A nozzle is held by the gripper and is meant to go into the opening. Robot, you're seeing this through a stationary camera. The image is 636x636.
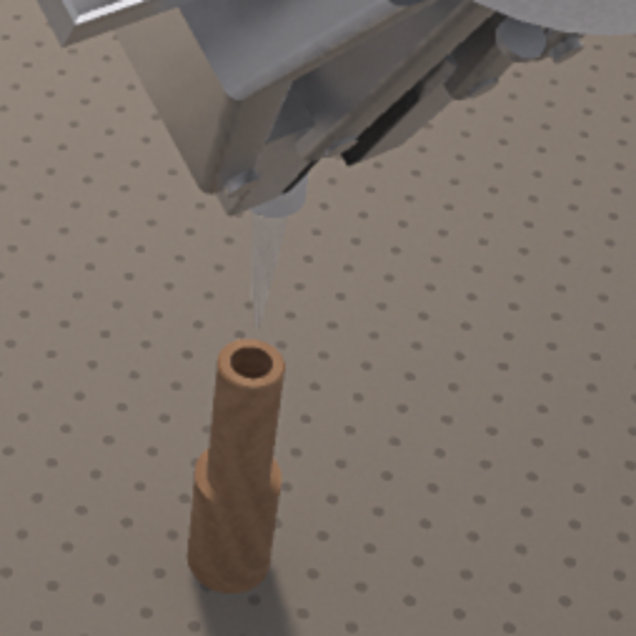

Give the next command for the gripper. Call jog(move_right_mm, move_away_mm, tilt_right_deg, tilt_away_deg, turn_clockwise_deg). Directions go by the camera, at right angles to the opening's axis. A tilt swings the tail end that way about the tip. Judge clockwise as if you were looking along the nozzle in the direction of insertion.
jog(-0.2, 0.2, 0, 0, 0)
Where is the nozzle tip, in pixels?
[256, 327]
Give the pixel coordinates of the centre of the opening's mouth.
[251, 362]
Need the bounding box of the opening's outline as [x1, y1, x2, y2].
[229, 346, 272, 378]
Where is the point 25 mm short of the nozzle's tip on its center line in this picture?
[269, 214]
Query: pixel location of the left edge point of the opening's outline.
[229, 359]
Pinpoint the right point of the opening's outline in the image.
[272, 365]
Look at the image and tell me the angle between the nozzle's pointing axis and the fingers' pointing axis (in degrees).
28 degrees
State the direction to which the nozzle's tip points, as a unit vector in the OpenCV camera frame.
[-0.01, 0.78, 0.63]
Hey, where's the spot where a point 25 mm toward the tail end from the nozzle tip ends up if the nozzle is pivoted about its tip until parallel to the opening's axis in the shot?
[269, 214]
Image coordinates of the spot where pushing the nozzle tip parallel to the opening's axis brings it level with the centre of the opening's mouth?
[252, 363]
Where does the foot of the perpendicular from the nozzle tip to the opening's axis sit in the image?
[255, 325]
